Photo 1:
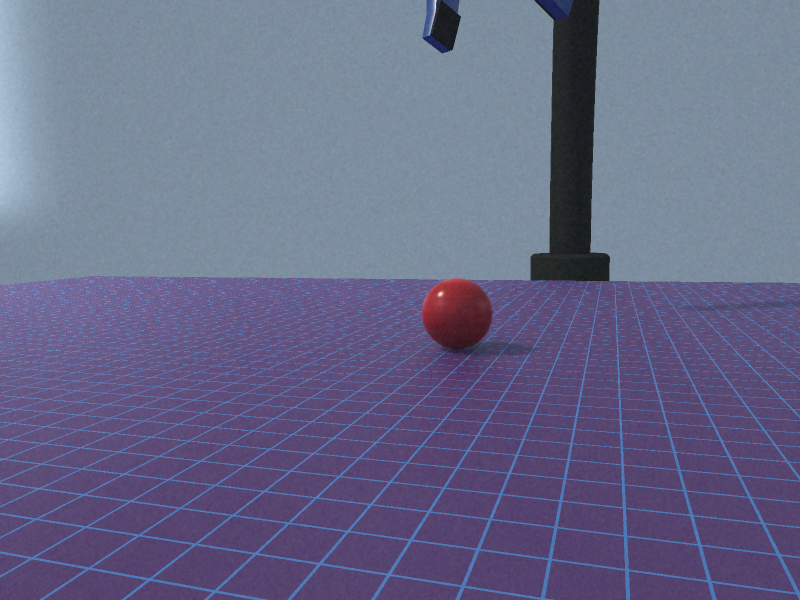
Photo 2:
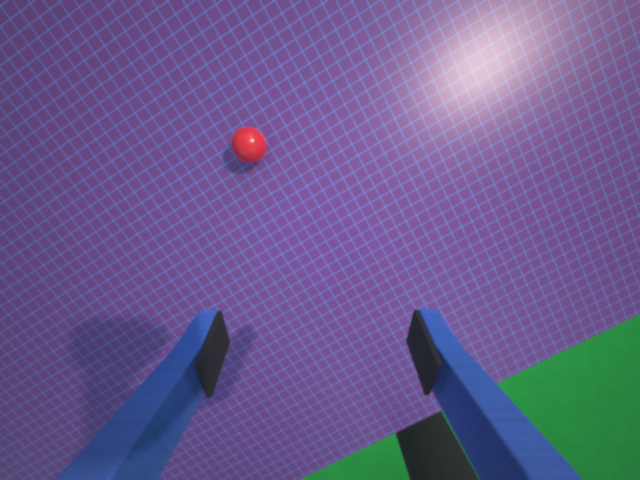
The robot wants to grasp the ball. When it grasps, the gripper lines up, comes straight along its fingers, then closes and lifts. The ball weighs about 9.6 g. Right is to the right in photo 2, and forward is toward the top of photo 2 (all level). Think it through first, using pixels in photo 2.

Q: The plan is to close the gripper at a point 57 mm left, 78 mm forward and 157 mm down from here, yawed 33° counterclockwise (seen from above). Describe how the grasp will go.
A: Open fingertips: (225, 188) and (291, 142)
Their height above the table: 12 mm
Way in: clear.
The fingers overlap it by 9 mm from their tips.
They only catch its edge, so the first finger pushes it aside.
Answer: A finger catches its edge, and pushes it aside.
